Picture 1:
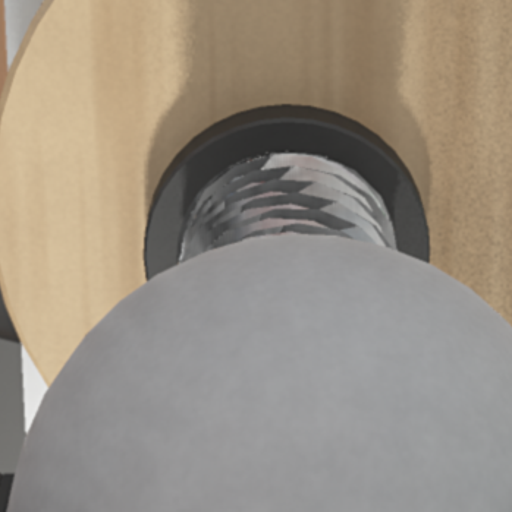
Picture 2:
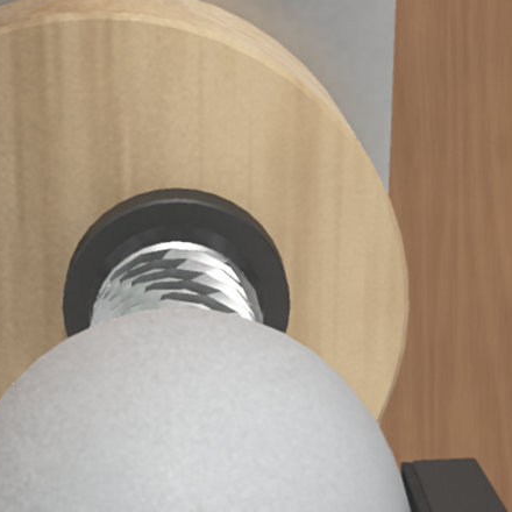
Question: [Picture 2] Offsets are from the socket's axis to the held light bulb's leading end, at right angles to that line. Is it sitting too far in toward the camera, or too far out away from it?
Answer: Too far out away from it
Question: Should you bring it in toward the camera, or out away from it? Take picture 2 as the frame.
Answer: In toward the camera
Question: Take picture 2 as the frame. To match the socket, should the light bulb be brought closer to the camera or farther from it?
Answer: Closer
